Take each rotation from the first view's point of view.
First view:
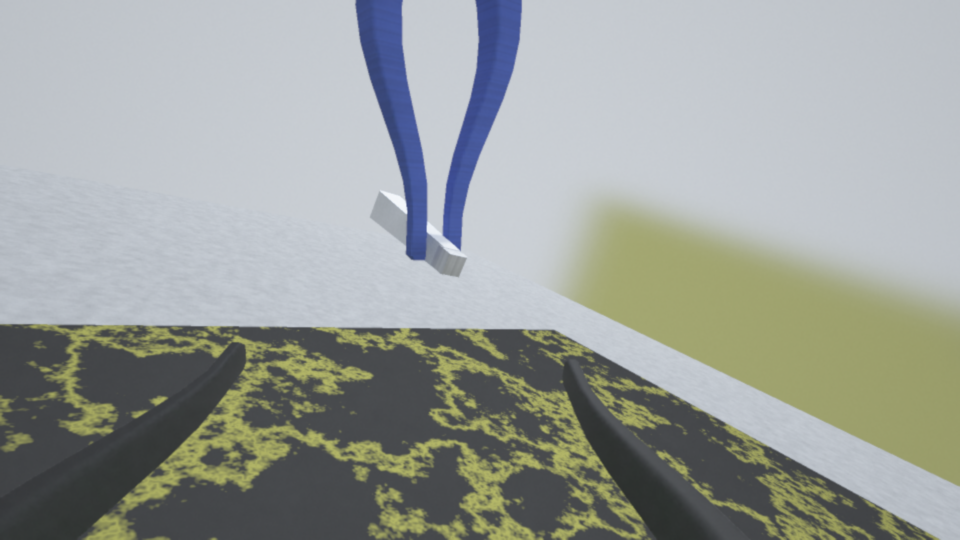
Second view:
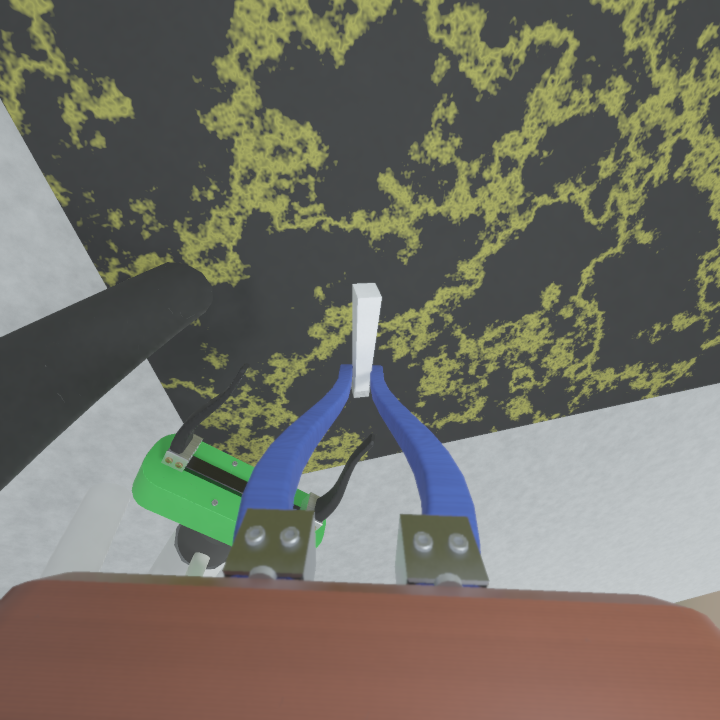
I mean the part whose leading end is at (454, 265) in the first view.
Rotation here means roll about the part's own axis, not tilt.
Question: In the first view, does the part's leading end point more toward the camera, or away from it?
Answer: Toward
